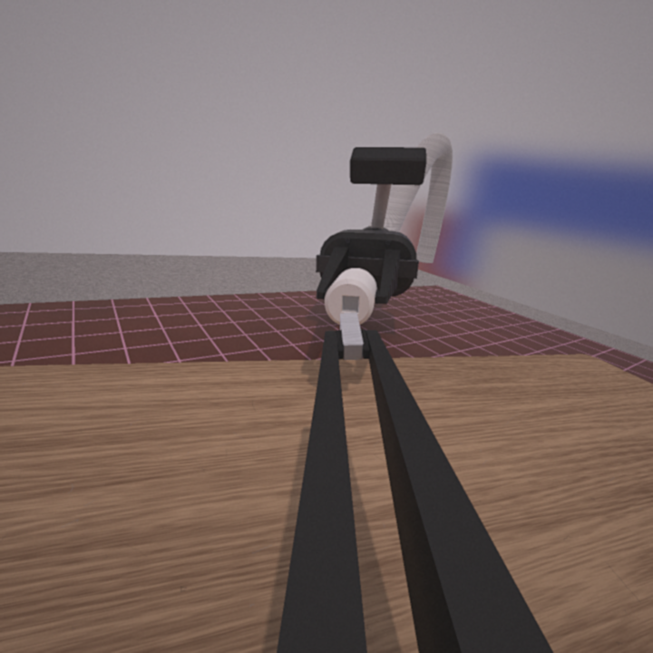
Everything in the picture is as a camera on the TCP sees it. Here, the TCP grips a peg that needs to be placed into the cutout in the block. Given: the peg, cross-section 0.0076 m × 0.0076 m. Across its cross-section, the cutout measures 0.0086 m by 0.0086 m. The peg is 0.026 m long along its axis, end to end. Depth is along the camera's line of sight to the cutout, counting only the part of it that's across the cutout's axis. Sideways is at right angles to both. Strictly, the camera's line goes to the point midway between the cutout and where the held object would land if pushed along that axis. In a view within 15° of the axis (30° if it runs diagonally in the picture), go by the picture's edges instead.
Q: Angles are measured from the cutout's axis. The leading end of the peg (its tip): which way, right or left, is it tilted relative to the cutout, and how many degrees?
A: Left, 14°
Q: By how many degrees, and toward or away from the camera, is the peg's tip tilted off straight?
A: 7 degrees, toward the camera.
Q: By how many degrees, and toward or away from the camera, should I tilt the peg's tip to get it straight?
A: 7 degrees, away from the camera.
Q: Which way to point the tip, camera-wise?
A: Away from the camera.
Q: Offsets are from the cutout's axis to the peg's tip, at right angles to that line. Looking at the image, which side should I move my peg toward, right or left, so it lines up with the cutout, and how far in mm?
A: Left, 2.1 mm
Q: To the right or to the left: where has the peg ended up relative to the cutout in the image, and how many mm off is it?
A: To the right, 2.1 mm
